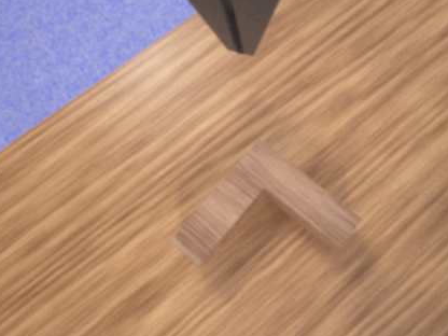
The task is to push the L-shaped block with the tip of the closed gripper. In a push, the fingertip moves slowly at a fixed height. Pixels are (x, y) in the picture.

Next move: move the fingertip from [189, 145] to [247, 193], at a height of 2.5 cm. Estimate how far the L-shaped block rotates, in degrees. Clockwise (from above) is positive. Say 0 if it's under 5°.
0
